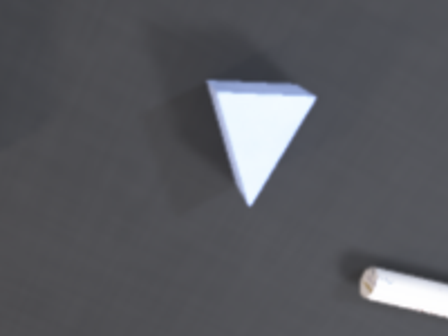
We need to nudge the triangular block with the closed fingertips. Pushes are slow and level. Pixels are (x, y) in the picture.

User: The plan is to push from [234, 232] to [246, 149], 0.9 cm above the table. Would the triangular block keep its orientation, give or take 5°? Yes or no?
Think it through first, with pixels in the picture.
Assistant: In the picture, it goes mostly up.
The center of mass is at [253, 126]. Projected to the push's height, it's at [250, 122].
The push's line passes through the center of mass.
Pushing up, through the center of mass, slides it with almost no turn.
Answer: Yes
